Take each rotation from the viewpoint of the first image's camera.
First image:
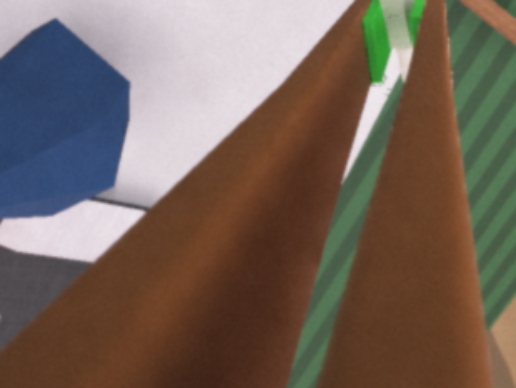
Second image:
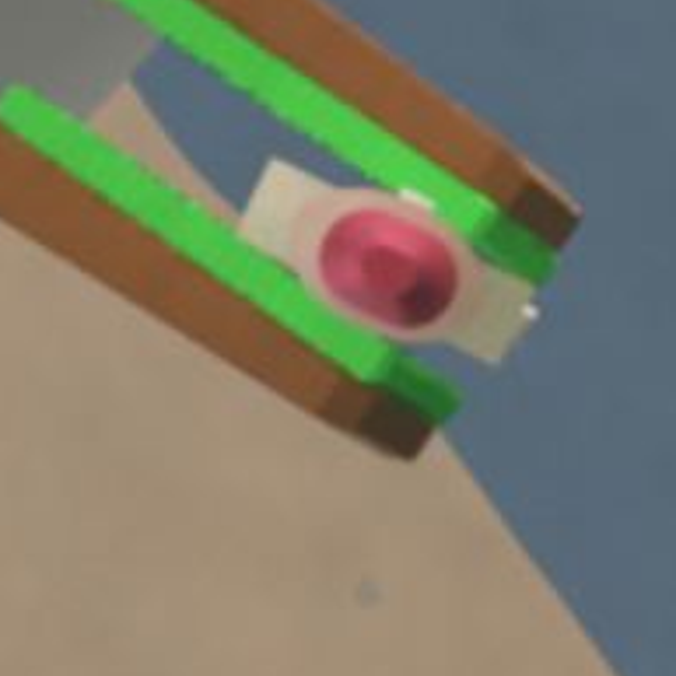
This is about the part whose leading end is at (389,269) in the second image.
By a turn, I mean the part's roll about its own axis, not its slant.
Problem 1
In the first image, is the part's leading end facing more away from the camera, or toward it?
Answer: away
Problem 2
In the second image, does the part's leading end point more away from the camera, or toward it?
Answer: toward
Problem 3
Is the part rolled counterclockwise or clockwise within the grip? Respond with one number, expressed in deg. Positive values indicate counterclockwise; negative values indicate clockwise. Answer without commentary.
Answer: -9
